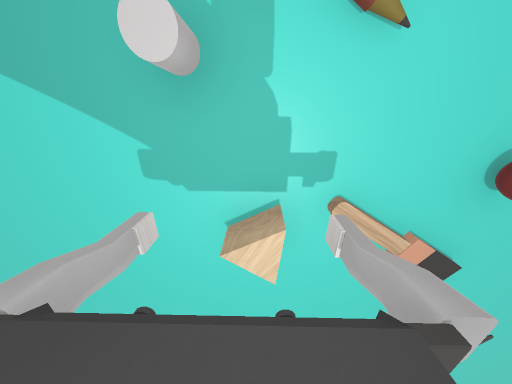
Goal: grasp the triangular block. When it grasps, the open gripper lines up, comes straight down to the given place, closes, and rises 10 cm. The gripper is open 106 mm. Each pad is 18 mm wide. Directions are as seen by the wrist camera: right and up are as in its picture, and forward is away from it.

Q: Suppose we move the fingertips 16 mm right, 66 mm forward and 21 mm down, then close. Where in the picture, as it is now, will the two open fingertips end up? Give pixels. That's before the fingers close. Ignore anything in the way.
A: (209, 233) and (316, 235)

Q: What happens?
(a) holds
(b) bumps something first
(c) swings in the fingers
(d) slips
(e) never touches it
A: a

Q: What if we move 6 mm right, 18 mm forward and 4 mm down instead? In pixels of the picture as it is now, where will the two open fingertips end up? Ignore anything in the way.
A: (179, 225) and (325, 227)

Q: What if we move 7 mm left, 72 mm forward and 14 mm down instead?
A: (189, 225) and (292, 226)

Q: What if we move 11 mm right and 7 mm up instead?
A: (174, 213) and (345, 215)

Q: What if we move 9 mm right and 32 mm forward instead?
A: (190, 217) and (322, 219)

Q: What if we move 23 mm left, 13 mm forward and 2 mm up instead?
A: (134, 218) and (286, 220)

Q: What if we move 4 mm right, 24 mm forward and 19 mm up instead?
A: (179, 193) and (319, 195)

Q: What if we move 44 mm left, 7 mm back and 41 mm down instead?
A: (75, 296) and (256, 299)

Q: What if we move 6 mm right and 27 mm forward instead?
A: (183, 218) and (320, 220)
